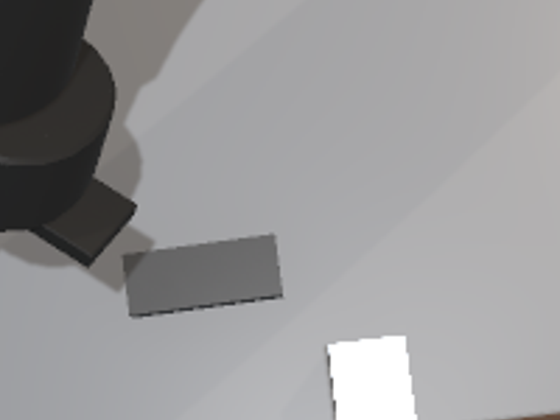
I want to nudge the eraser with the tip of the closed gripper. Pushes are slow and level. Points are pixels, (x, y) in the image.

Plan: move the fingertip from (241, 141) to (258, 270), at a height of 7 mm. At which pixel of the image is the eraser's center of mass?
(203, 276)

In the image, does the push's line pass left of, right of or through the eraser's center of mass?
Right of it

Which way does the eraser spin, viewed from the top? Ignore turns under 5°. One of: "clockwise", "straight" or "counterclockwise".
clockwise
